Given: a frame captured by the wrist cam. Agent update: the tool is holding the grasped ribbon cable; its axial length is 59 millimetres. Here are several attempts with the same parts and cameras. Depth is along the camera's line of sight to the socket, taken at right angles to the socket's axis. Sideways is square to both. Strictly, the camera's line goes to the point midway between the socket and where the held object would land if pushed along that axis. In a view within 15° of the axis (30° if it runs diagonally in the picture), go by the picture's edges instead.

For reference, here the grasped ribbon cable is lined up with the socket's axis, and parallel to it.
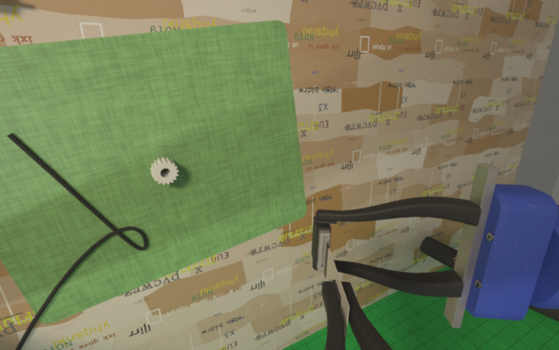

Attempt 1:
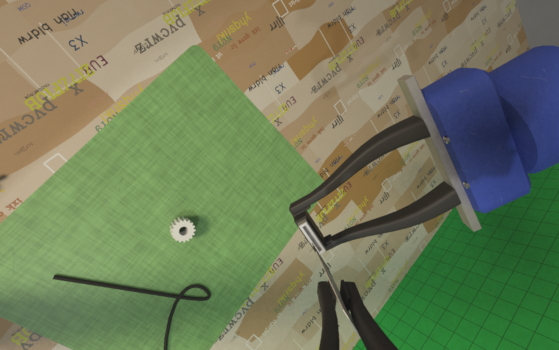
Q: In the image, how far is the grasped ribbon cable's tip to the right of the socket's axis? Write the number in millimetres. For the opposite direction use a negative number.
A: 1.1

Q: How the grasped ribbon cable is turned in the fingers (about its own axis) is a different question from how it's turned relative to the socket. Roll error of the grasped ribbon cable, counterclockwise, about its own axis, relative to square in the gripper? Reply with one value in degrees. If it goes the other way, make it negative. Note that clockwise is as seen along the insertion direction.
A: 31.8

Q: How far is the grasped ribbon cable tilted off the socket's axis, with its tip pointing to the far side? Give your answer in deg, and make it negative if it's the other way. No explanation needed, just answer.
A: 1.3

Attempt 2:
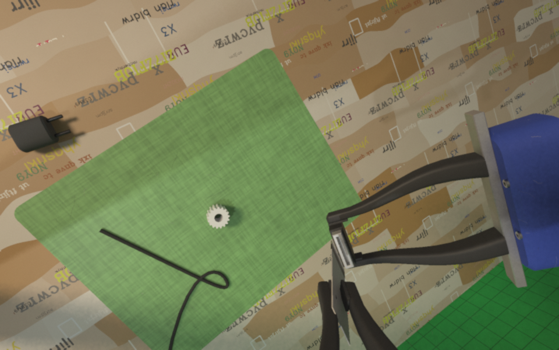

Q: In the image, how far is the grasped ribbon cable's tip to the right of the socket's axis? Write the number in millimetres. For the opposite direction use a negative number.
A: -4.0

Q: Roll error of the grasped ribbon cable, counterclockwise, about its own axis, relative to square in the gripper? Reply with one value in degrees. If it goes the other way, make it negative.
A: 25.8

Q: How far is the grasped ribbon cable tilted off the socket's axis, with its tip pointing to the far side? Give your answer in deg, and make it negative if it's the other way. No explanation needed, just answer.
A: -0.9

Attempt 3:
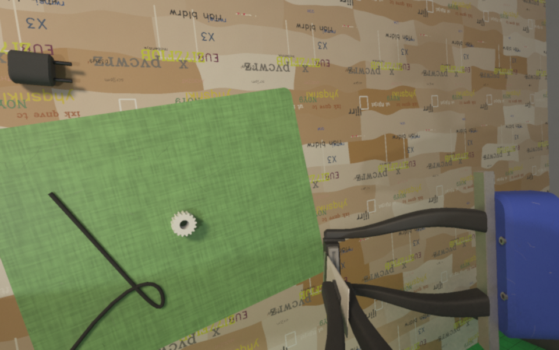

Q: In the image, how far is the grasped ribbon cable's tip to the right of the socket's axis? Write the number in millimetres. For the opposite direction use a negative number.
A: -6.1

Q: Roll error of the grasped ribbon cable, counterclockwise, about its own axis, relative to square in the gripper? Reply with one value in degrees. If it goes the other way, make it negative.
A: -0.5

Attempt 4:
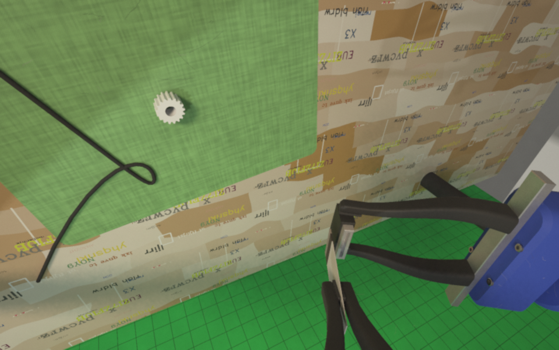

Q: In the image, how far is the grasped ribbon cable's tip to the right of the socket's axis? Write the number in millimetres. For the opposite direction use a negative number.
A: -9.7

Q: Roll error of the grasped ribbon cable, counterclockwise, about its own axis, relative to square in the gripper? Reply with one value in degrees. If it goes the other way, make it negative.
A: -0.4

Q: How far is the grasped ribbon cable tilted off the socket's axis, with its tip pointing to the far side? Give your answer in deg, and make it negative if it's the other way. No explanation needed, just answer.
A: 0.1

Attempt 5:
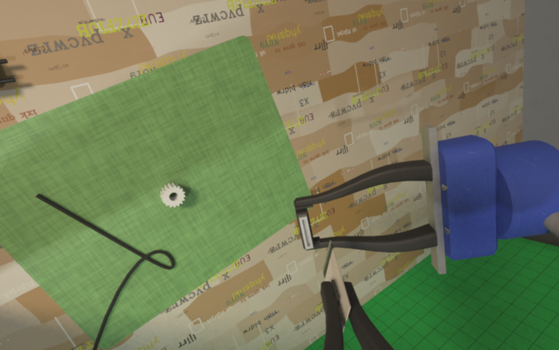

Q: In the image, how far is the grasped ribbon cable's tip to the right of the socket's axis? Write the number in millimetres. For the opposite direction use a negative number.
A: 9.8

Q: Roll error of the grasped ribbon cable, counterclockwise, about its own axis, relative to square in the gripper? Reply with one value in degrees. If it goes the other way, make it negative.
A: -8.6

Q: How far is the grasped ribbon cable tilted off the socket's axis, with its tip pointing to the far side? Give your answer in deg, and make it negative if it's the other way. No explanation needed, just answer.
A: 0.7

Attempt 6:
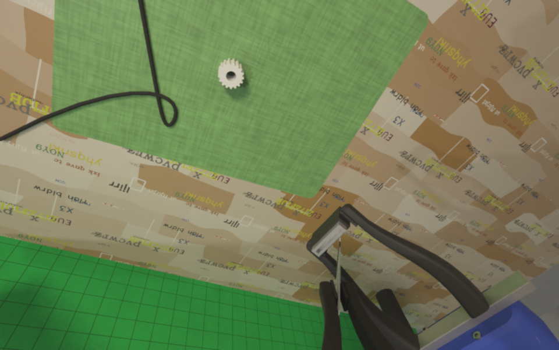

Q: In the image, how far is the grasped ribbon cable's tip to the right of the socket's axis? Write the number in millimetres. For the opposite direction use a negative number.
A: 6.9

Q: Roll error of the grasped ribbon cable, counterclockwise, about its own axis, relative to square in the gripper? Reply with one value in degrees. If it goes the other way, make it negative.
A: 0.7

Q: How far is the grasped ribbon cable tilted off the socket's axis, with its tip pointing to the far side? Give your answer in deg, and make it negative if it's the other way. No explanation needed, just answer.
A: -1.3

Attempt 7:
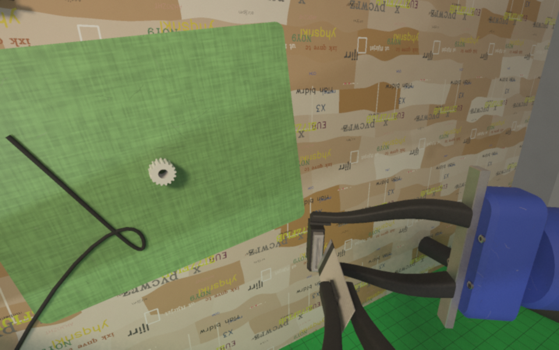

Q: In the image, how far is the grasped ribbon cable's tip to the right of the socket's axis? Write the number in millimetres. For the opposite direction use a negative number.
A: 4.3

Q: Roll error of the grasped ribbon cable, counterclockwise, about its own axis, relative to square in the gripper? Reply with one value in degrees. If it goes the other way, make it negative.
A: -19.0

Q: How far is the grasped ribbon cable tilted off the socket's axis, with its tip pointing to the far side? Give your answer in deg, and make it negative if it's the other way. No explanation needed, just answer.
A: -1.8
